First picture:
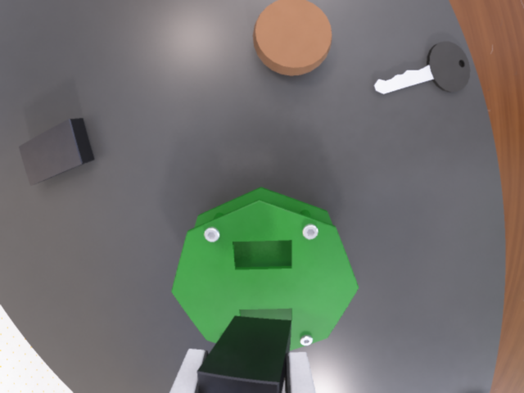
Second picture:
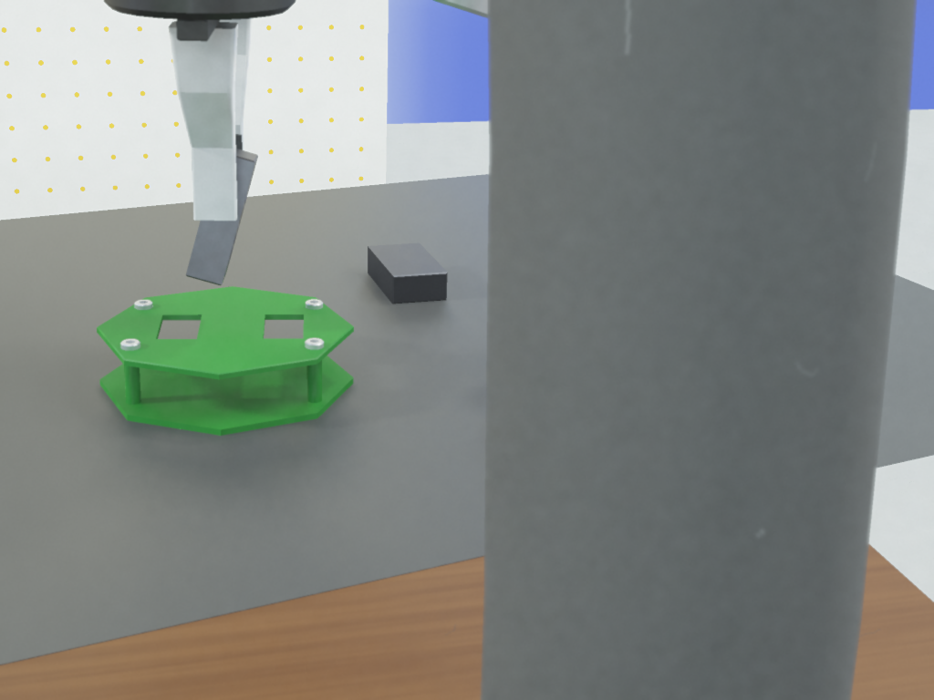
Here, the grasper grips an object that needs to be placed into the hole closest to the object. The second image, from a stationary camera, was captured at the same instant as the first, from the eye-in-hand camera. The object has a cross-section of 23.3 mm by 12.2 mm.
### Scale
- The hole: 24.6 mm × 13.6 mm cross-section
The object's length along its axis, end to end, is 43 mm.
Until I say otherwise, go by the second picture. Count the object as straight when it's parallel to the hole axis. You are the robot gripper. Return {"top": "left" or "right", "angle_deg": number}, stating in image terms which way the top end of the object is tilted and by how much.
{"top": "right", "angle_deg": 16}
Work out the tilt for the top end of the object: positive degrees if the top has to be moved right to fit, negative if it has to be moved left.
-16°
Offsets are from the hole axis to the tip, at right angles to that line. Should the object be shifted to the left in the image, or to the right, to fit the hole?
It should be shifted to the left.
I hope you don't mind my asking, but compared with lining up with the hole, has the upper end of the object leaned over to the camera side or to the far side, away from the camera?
Far side
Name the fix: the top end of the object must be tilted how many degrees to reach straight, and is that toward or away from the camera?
6 degrees toward the camera
